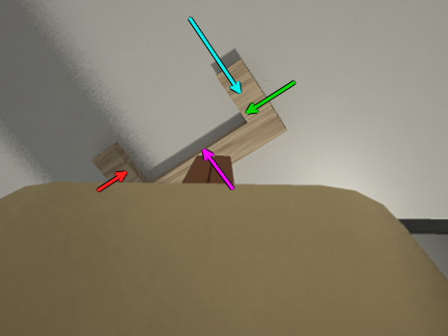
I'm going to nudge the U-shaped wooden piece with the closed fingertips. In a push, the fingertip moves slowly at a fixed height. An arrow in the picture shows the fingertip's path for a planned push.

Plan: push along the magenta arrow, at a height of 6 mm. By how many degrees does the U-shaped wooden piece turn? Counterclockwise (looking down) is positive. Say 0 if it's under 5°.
13
